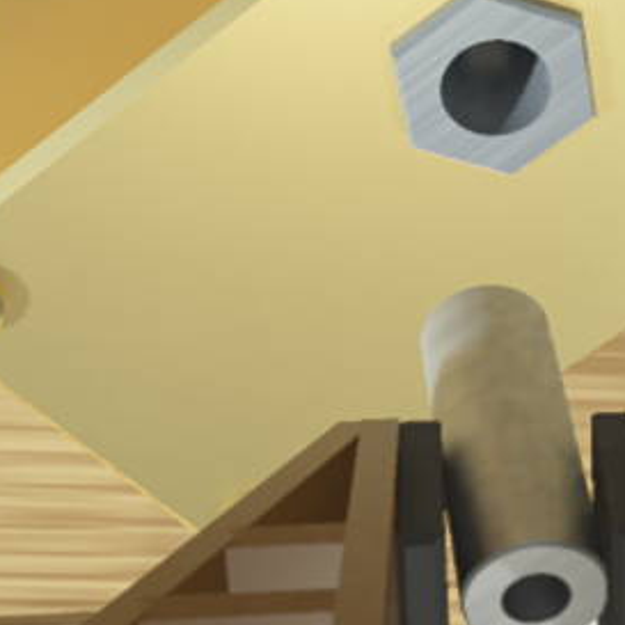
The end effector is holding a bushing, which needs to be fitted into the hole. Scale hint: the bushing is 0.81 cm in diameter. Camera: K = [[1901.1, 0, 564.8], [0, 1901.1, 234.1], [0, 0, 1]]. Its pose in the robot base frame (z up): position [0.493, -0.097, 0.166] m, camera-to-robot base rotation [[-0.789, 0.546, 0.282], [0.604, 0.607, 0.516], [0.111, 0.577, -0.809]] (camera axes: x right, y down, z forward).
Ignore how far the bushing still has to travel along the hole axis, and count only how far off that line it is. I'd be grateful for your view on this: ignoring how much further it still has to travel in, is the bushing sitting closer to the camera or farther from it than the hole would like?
farther
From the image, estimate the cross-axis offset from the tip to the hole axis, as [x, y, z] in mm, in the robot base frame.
[-3.2, 0.6, 0.0]
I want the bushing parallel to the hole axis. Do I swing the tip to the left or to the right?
right
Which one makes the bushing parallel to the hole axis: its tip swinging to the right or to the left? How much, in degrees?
right, 2 deg
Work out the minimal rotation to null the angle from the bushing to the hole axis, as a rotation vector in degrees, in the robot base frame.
[2, 2, 0]
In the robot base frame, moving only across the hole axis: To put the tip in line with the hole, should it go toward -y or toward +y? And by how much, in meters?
+y, 0.0006 m
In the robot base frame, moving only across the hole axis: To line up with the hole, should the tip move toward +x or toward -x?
-x
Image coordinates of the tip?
(485, 336)
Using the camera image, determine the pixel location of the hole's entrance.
(495, 88)
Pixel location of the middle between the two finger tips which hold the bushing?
(518, 511)
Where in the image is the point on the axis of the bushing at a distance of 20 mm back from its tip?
(530, 567)
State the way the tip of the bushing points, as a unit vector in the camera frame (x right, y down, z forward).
[-0.15, -0.58, 0.80]
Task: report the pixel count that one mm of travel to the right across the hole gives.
13.6
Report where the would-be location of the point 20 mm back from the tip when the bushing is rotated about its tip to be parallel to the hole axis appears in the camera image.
(514, 567)
